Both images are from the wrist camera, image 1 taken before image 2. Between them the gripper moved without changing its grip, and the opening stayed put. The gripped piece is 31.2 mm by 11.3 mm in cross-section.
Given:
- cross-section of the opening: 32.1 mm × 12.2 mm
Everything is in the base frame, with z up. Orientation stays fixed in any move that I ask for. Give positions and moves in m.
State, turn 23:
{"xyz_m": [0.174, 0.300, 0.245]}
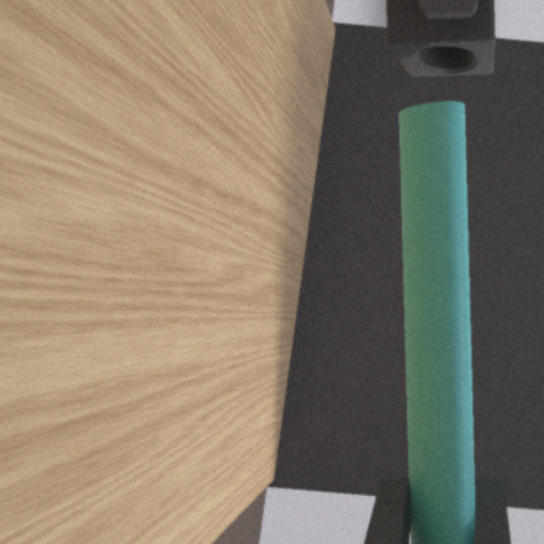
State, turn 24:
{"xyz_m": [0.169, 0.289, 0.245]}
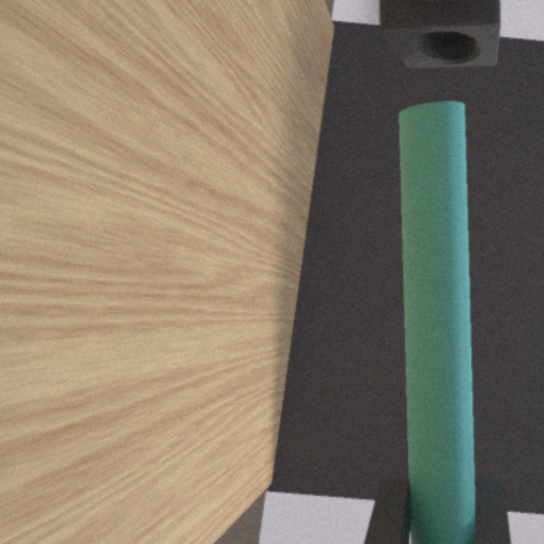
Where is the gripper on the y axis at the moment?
0.289 m

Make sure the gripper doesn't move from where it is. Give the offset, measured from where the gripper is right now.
[0.000, 0.000, 0.000]

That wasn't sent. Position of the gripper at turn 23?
[0.174, 0.300, 0.245]
